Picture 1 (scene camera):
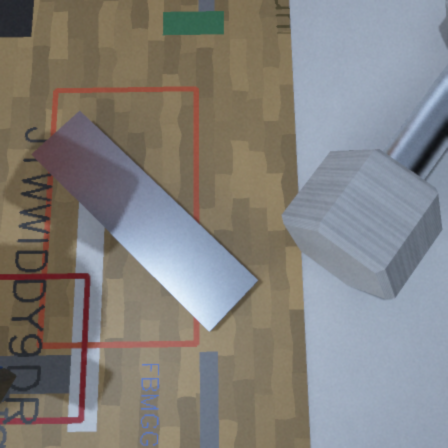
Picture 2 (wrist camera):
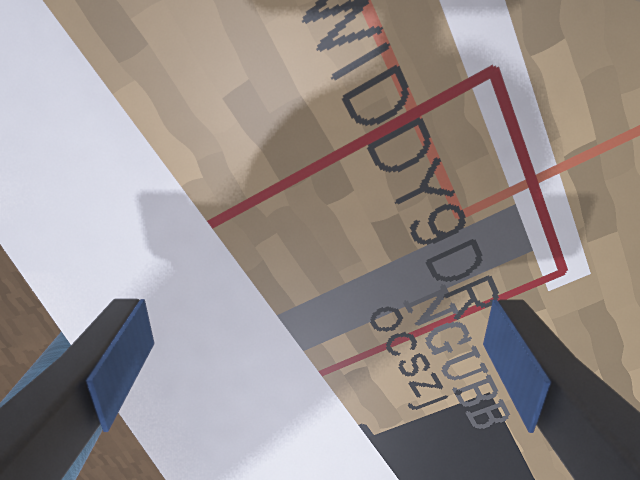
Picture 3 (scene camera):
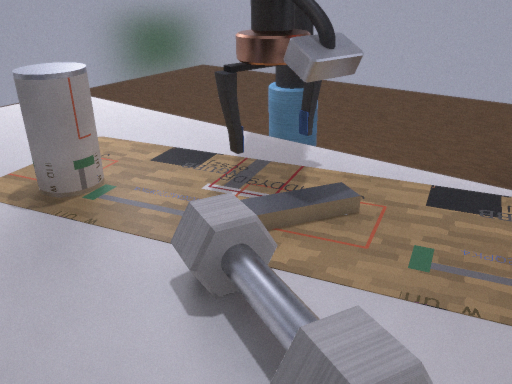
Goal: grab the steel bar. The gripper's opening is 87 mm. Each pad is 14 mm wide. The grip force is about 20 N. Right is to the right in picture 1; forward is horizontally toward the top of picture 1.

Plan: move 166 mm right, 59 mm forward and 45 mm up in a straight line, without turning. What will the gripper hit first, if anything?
Nothing
